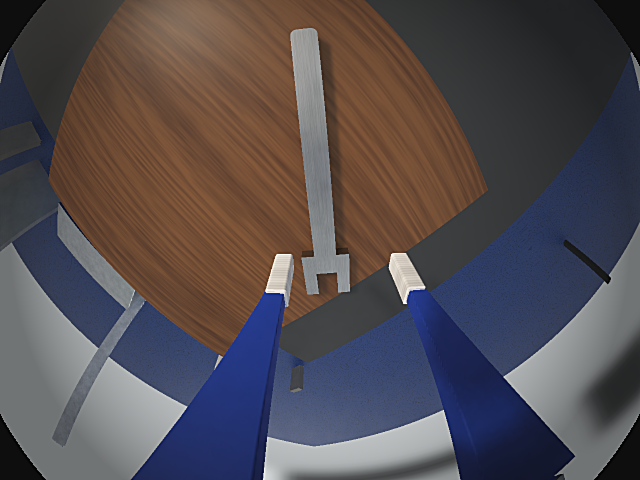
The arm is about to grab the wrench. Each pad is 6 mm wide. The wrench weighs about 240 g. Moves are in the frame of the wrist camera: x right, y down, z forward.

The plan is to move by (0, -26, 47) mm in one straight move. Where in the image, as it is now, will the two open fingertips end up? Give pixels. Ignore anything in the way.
(301, 216) and (368, 216)

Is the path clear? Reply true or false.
true

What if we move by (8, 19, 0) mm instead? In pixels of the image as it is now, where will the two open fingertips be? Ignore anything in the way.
(311, 303) and (403, 300)

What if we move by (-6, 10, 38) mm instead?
(291, 272) and (362, 271)
